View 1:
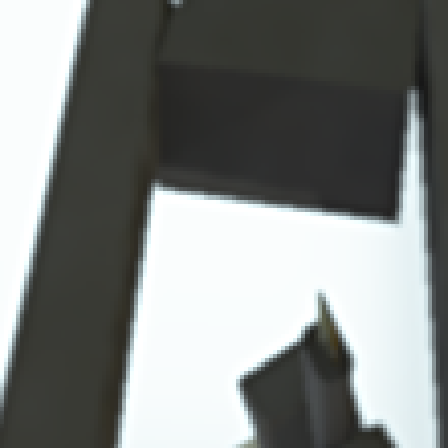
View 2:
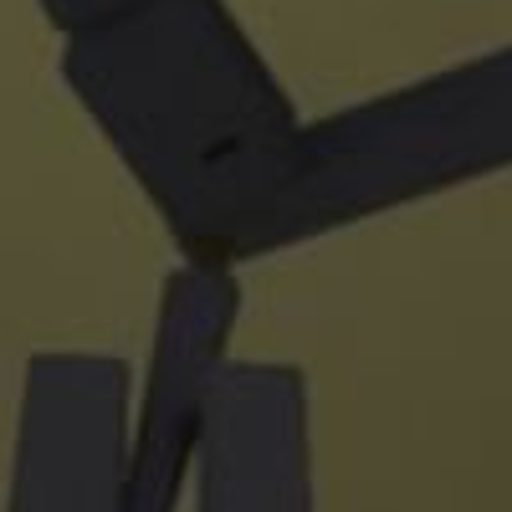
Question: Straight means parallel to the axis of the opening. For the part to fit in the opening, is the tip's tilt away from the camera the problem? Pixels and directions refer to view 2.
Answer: No
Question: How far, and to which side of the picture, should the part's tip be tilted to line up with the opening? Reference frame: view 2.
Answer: 7.2° to the left
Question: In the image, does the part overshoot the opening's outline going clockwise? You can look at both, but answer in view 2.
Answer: Yes.
